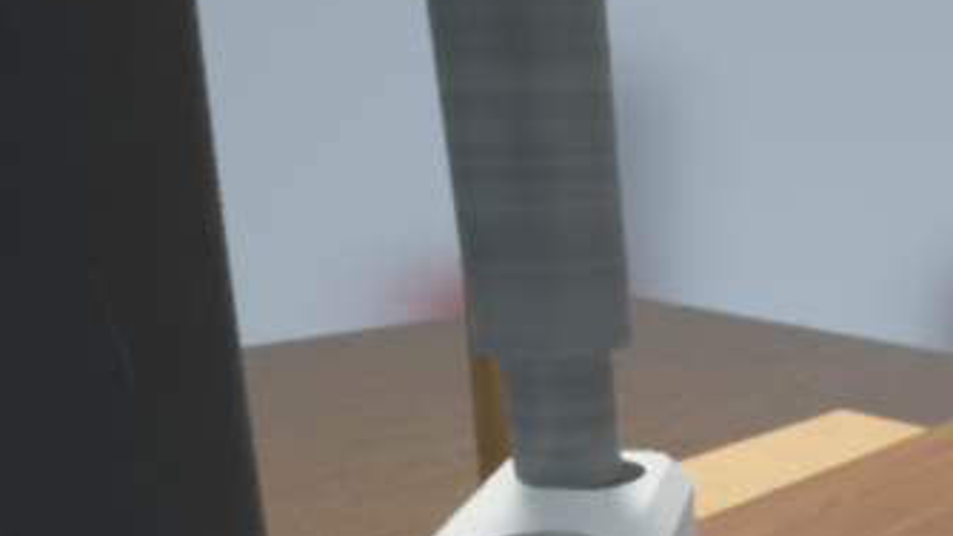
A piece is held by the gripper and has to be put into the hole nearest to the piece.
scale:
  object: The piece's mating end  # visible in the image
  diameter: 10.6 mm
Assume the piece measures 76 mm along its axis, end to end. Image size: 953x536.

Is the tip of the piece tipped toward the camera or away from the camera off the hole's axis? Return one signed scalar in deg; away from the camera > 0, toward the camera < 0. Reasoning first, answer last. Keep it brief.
If it were straight, the piece would be seen about 73° from end-on
It's seen about 73° from end-on
Its rear end leans 73 - 73 = 0°
Answer: 0
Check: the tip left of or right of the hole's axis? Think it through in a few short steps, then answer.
Tip at [568, 473], hole at [592, 473]
Gap along the axis ≈ 0.2 mm
Pushed straight in, it lands at [569, 475]
Its miss has a component of 23.3 px left
Scale that way ≈ 10.17 px/mm
Offset = 23.3 / 10.17 = 2.3 mm
Answer: left
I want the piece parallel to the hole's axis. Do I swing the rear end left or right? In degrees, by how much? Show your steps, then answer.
Tip at [568, 473]
30 mm back along its center line: [533, 151]
If it were straight, that would be at [537, 151]
The difference has a component of 3.1 px left
At about 11.5 px/mm, that's 3.1 / 11.5 = 0.3 mm
Its rear end leans asin(0.3 / 30) = 1° that way, so its tip points right
Answer: 1° right
